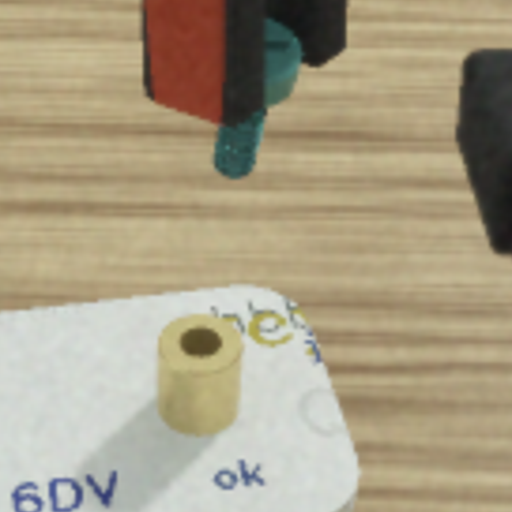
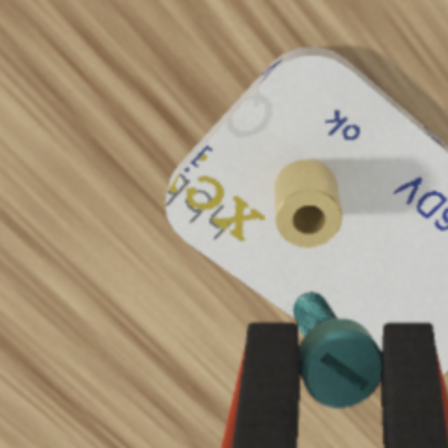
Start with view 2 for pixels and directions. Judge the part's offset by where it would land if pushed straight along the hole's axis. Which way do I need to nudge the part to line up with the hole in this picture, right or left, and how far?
Right, 1.3 mm

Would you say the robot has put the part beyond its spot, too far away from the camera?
No

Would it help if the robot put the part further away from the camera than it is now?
Yes

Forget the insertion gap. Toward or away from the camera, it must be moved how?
Away from the camera

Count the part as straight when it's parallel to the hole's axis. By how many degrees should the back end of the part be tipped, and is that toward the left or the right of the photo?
10°, toward the left.

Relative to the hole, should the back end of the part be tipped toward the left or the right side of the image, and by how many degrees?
Toward the left side, 10 degrees

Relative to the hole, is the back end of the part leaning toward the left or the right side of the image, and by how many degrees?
Toward the right side, 10 degrees

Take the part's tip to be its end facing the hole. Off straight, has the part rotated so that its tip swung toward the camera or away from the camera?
Away from the camera
